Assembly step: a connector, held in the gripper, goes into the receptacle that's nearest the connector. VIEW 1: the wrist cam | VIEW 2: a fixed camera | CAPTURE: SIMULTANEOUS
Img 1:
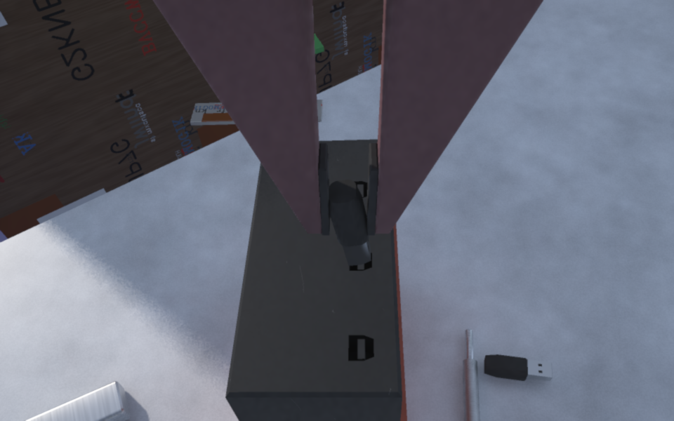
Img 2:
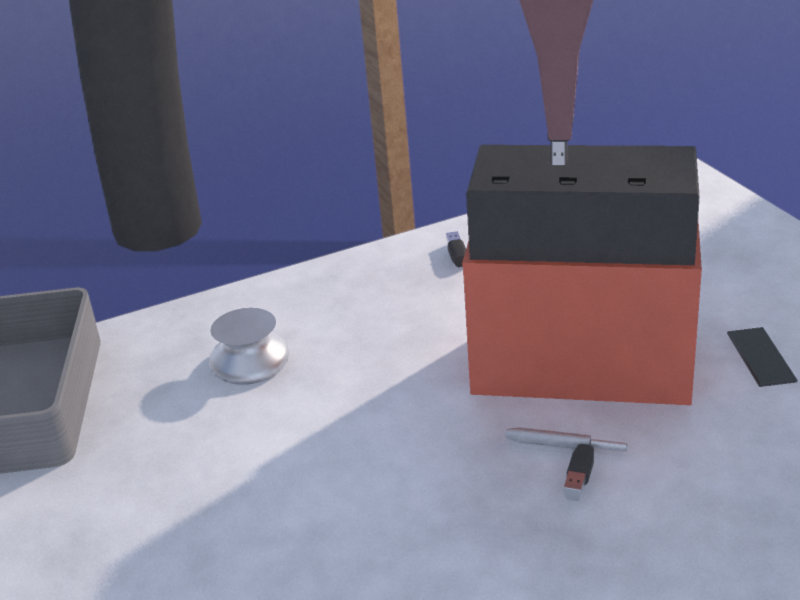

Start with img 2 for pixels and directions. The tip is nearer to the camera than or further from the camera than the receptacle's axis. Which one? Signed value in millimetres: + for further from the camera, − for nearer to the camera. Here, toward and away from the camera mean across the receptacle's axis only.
+0.3
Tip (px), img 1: [359, 254]
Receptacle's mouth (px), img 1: [360, 260]
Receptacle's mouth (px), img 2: [567, 181]
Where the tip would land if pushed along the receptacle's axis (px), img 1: [360, 270]
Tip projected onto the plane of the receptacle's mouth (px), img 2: [558, 180]
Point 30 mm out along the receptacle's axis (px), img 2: [567, 123]
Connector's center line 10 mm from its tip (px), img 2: [558, 142]
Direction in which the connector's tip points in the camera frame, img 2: [0.06, 0.90, 0.44]
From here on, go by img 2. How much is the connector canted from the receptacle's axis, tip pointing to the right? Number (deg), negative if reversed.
-1
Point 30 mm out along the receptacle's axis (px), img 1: [358, 204]
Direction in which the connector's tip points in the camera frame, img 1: [0.18, 0.62, 0.76]
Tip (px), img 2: [558, 163]
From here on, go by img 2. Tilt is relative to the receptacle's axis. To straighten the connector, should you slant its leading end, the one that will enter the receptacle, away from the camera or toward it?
away
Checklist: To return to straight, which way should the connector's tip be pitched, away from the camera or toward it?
The tip should be pitched 7° away from the camera.
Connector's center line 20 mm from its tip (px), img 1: [349, 217]
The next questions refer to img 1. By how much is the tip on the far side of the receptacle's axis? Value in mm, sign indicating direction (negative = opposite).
-4.2
